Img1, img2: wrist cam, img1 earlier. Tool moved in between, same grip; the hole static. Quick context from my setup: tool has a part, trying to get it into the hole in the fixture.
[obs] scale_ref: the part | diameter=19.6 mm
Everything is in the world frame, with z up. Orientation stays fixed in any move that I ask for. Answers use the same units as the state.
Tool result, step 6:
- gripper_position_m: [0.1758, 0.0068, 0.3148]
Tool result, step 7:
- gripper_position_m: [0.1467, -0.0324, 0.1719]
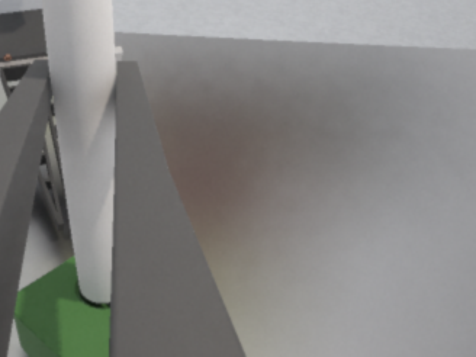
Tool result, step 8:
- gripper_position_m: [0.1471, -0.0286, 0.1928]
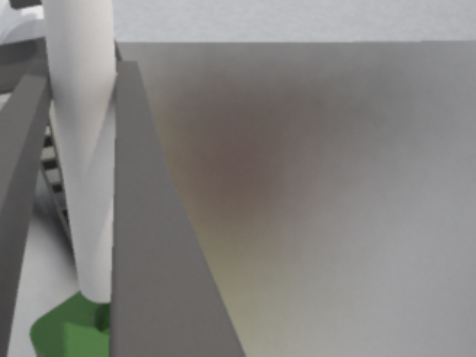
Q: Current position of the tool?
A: [0.1471, -0.0286, 0.1928]
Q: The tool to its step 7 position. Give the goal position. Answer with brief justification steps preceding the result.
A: Now at [0.1471, -0.0286, 0.1928]
Move by [-0.0004, -0.0038, -0.0209]
x: 0.1471 - 0.0004 = 0.1467
y: -0.0286 - 0.0038 = -0.0324
z: 0.1928 - 0.0209 = 0.1719
Final answer: [0.1467, -0.0324, 0.1719]
